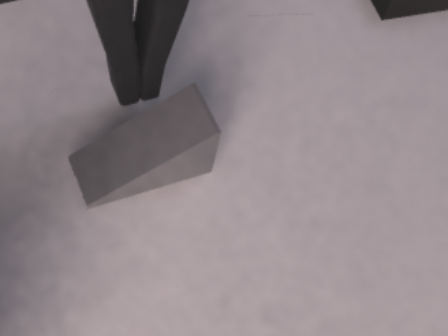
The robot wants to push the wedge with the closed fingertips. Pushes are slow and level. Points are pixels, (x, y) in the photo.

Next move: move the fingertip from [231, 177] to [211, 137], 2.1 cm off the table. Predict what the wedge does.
It slides, and turns counterclockwise by about 20° (seen from above).
